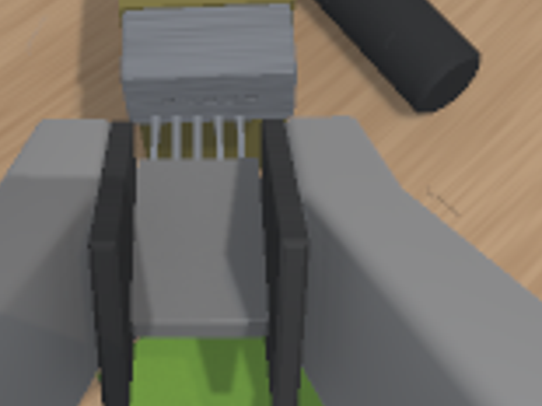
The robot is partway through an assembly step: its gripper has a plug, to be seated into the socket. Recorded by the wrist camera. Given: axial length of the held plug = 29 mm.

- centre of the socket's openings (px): [210, 99]
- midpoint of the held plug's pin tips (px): [197, 118]
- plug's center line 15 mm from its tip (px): [198, 217]
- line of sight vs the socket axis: 57°
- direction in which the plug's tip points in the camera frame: [-0.02, -0.69, 0.73]
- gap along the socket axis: 2 mm
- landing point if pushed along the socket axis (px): [197, 100]
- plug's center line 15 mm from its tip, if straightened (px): [200, 230]
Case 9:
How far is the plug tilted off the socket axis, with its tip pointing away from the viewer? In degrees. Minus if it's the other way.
11
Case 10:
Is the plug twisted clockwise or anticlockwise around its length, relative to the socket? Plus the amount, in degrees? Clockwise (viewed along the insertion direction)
2° clockwise
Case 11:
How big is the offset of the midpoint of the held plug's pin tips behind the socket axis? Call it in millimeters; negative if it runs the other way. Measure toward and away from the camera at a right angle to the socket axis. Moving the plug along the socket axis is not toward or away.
0
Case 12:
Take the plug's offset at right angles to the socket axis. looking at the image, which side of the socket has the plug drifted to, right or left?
left
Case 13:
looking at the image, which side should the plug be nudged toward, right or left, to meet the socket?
right
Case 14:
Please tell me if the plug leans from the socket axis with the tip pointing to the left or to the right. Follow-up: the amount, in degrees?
1° right
